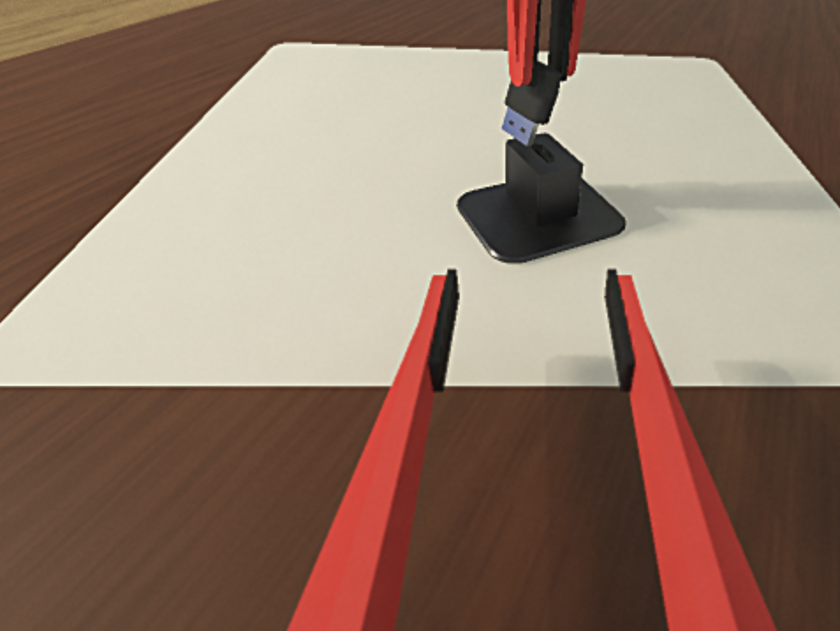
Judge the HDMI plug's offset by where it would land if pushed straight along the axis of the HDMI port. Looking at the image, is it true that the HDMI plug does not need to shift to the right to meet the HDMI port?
No
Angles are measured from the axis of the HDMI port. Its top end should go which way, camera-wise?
Toward the camera.
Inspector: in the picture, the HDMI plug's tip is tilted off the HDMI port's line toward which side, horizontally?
Left
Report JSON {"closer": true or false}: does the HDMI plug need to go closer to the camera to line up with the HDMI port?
{"closer": true}
